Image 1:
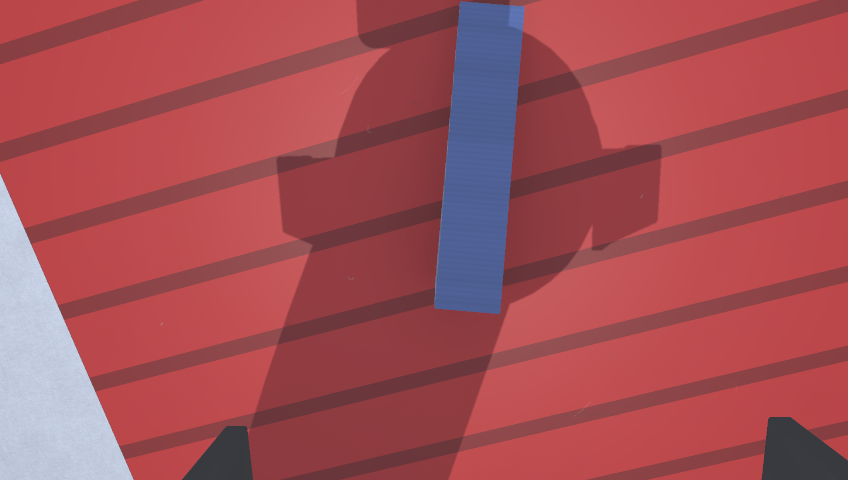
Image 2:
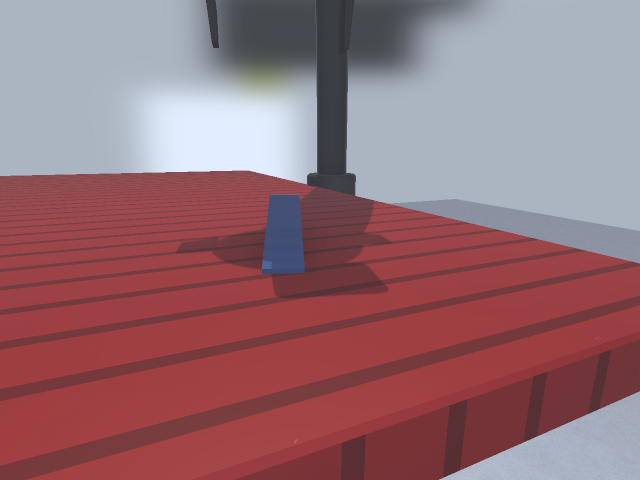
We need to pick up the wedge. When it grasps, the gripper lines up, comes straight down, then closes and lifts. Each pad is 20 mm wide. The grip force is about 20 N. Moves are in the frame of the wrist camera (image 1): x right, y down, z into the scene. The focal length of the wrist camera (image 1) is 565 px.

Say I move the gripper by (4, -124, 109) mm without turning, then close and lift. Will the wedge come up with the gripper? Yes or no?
No

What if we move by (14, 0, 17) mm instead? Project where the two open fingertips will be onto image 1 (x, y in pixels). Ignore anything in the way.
(342, 440) and (779, 433)

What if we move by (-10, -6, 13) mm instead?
(222, 420) and (673, 413)

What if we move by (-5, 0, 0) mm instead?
(226, 474) and (736, 467)

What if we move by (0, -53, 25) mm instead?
(285, 195) and (695, 183)
